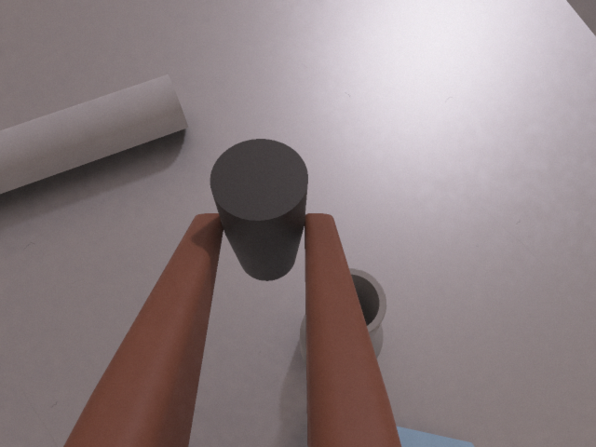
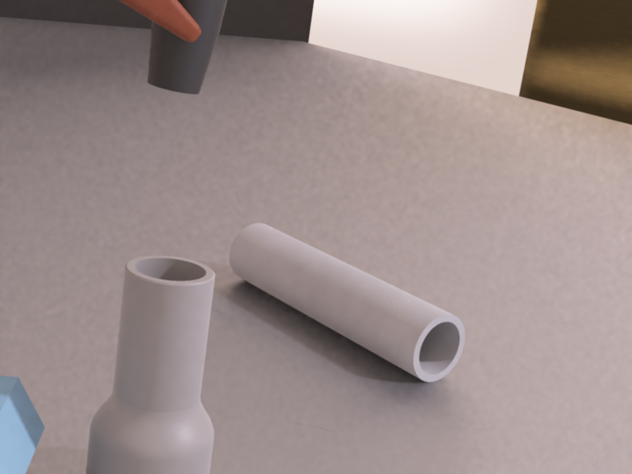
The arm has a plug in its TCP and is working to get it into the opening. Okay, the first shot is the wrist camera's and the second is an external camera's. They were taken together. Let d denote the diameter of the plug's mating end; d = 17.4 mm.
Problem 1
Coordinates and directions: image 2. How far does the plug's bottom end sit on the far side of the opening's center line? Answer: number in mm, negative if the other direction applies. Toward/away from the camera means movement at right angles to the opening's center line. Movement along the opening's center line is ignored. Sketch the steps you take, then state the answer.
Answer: Image 2: bottom at (173,87), opening at (170,269)
Image 1: bottom at (267,254), opening at (350,301)
Let g be the gap along the axis, d the offset away from image 2's camera, and s the offset to the right in image 2
s ≈ -4.2 mm
In image 2 it looks 46.9 mm out along the axis: 0.95 g + 0.31 d = 46.9
In image 1 it looks -22.0 mm across the axis (right is positive): -0.99 d - 0.14 s = -22.0
Solving: g = 41.9 mm, d = 22.8 mm
So: 22.8

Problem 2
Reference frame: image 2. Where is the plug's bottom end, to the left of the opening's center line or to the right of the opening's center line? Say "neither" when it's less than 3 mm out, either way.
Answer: left

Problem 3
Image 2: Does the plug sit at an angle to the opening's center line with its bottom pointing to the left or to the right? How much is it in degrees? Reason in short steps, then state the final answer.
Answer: Bottom at (173,87)
20 mm back along its center line: (188,10)
If it were straight, that would be at (181,9)
The difference has a component of 7.1 px to the right
At about 3.97 px/mm, that's 7.1 / 3.97 = 1.8 mm
Its tail end leans asin(1.8 / 20) = 5° that way, so its bottom points to the left
So: left, 5 degrees
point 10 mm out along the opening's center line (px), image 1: (353,292)
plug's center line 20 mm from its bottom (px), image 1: (263,212)
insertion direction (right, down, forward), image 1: [0.01, 0.41, 0.91]
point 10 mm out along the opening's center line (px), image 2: (174,230)
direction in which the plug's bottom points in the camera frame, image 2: [-0.23, 0.94, 0.24]
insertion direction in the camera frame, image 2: [-0.14, 0.96, 0.26]
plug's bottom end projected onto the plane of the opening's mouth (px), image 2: (157,241)
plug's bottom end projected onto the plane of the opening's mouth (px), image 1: (275,303)

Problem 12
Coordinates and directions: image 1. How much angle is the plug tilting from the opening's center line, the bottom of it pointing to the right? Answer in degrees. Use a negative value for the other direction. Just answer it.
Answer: 0
